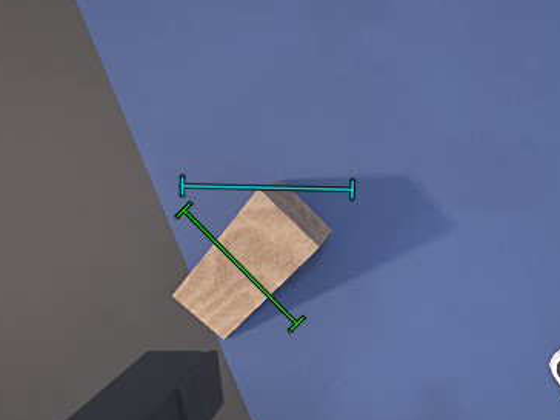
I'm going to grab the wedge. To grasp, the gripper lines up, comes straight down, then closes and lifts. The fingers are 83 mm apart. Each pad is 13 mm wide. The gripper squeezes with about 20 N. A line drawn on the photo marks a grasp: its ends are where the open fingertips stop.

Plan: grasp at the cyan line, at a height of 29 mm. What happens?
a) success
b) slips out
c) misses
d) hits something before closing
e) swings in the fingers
b
